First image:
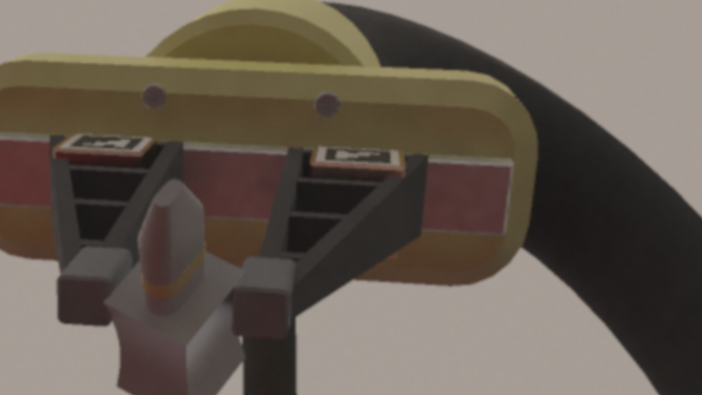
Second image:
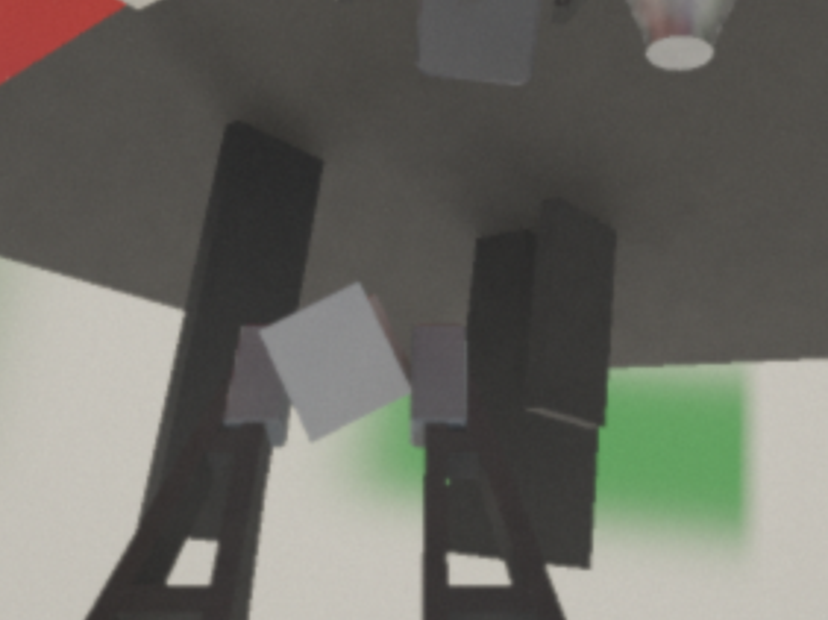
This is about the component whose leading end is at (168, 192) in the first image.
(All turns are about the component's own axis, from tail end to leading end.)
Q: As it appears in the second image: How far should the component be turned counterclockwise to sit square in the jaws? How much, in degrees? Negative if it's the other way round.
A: -26
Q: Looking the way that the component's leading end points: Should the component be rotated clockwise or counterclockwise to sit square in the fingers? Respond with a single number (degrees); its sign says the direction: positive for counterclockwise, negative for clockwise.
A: -26
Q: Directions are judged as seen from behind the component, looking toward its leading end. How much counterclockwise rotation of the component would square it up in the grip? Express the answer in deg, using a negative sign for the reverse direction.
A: -26
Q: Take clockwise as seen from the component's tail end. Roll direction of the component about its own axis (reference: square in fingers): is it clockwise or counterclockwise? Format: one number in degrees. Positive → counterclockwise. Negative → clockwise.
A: 26
